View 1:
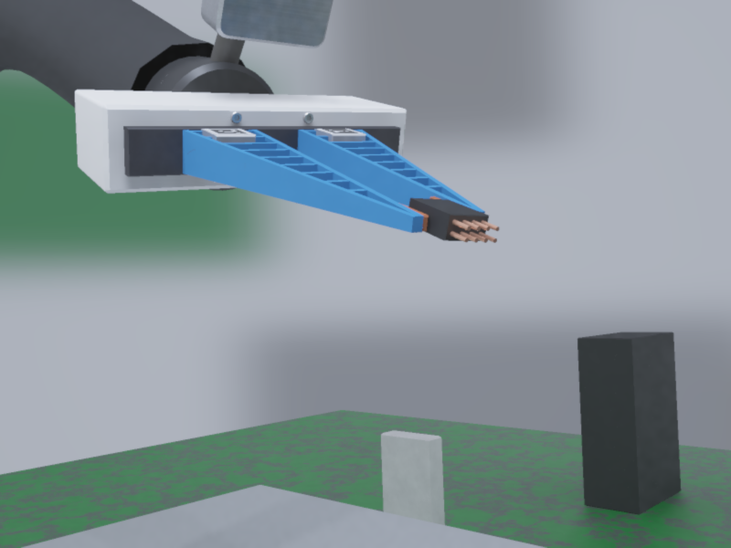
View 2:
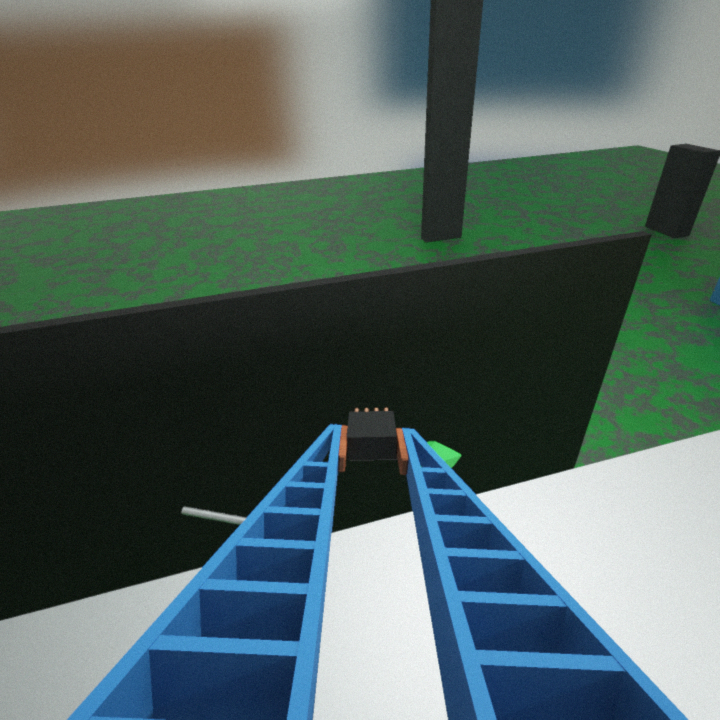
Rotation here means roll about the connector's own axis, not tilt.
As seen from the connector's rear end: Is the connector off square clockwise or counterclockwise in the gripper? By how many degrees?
Counterclockwise, 5°
